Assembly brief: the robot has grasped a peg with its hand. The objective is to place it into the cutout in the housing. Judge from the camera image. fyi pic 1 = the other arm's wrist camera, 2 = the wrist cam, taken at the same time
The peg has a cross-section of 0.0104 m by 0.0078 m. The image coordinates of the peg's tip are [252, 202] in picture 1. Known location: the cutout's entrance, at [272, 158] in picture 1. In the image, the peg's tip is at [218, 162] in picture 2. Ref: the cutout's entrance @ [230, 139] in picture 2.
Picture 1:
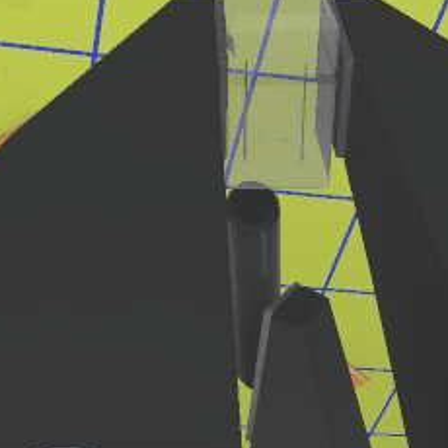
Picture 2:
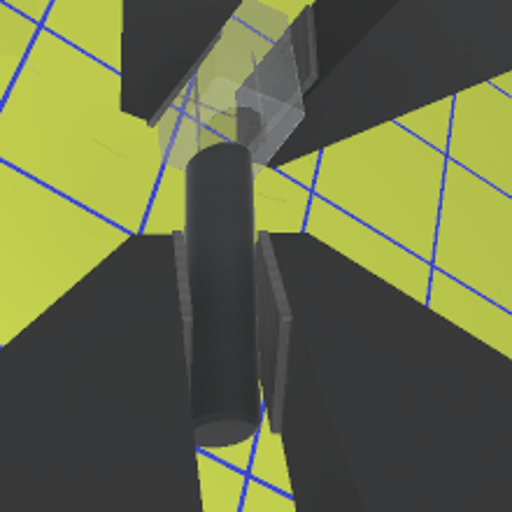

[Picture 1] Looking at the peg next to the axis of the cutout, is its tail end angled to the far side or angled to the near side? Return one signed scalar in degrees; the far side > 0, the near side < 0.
11
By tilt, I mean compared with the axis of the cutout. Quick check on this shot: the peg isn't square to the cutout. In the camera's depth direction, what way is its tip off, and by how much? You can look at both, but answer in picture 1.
Toward the camera, 11°
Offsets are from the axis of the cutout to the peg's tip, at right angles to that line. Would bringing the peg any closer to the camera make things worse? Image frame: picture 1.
Yes
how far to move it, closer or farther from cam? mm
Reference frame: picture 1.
farther, 1.0 mm
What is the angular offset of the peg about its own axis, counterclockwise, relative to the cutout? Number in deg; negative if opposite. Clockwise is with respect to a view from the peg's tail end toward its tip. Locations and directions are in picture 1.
-2
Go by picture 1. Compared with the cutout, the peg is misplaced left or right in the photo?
Left
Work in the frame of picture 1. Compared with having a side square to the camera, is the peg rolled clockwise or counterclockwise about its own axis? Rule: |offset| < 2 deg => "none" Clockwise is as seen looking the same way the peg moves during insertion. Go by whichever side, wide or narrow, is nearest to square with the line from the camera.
clockwise
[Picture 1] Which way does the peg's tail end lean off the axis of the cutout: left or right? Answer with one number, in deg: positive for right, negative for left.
2
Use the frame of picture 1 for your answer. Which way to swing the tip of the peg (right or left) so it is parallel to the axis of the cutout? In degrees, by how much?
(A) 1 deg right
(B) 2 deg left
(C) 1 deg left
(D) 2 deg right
D
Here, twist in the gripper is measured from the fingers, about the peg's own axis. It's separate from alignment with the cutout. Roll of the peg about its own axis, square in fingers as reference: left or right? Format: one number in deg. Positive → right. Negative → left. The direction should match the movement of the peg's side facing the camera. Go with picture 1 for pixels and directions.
28
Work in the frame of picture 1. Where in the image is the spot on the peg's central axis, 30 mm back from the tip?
[256, 338]
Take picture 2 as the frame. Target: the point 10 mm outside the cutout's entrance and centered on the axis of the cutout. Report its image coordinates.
[235, 190]
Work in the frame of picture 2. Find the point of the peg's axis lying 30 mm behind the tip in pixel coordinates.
[220, 376]
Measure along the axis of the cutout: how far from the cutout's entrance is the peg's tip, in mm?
6.7 mm
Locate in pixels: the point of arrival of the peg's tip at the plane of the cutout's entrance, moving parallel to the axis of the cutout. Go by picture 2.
[215, 128]
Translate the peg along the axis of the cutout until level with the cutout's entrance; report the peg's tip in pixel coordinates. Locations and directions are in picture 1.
[253, 161]
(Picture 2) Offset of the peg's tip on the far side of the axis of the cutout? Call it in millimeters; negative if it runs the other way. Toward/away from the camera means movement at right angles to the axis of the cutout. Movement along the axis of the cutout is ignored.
-2.2
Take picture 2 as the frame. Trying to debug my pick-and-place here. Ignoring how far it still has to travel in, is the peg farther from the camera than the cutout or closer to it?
Closer
